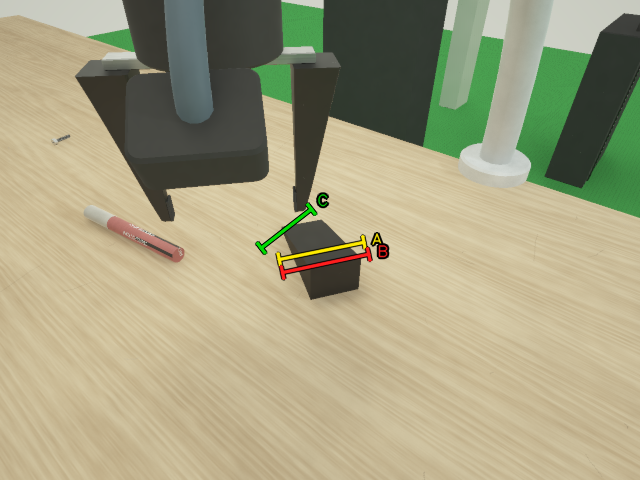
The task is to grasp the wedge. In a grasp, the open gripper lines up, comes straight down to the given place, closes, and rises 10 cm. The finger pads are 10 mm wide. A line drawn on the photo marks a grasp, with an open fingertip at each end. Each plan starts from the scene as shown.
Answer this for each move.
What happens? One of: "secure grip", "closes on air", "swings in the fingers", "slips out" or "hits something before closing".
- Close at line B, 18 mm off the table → secure grip
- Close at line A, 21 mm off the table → secure grip
